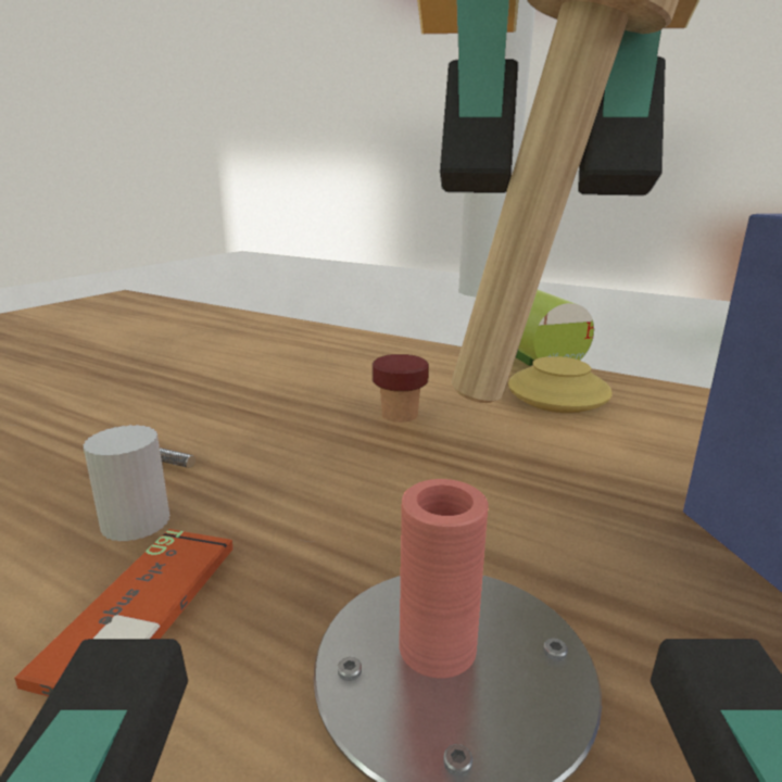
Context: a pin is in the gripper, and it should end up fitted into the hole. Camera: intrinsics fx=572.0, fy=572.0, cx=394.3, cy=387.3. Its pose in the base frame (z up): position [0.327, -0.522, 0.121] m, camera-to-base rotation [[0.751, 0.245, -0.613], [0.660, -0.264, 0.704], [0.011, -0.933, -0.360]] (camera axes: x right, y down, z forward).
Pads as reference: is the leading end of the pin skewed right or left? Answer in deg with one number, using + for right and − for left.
-12.6

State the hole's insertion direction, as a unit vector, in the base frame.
[0.00, 0.00, -1.00]

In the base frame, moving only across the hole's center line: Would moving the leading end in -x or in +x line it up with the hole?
-x

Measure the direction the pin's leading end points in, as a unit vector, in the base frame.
[-0.19, -0.11, -0.98]

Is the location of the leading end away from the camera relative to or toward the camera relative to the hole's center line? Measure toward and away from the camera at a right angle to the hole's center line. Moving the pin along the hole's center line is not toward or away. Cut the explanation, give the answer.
toward

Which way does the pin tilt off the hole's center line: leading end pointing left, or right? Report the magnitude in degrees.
left, 12.6°

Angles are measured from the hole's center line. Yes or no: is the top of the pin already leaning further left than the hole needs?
no
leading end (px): [474, 393]
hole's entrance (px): [444, 499]
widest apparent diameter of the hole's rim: 57 px
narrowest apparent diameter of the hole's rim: 31 px
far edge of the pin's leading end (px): [474, 386]
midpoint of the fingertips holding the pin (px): [545, 184]
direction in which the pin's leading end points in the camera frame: [-0.23, 0.89, 0.39]
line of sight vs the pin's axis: 68.9°
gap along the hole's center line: 24.5 mm
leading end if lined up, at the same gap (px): [450, 386]
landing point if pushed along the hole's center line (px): [467, 509]
